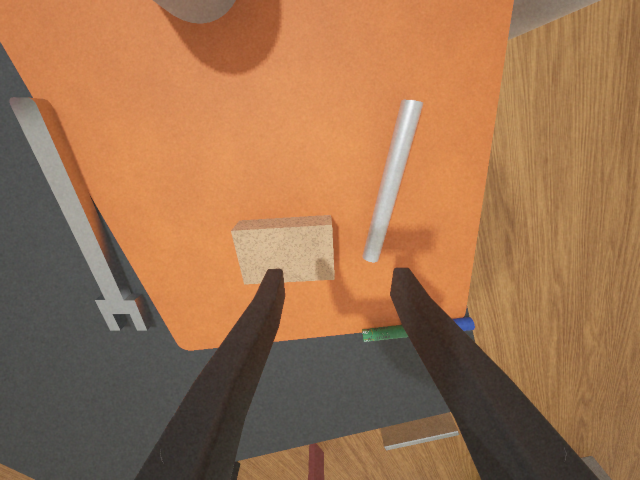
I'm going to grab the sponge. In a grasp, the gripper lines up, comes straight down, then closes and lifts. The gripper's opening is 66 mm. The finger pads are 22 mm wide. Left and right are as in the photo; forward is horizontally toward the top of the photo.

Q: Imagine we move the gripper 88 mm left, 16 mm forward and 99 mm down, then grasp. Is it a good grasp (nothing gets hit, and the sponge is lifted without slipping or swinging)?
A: No

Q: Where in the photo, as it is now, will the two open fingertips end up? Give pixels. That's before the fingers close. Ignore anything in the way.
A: (205, 207) and (274, 206)

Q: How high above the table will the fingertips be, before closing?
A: 19 mm

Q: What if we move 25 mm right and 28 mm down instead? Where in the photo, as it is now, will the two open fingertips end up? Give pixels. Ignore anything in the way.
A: (324, 260) and (416, 259)

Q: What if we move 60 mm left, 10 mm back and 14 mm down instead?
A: (201, 283) and (296, 282)
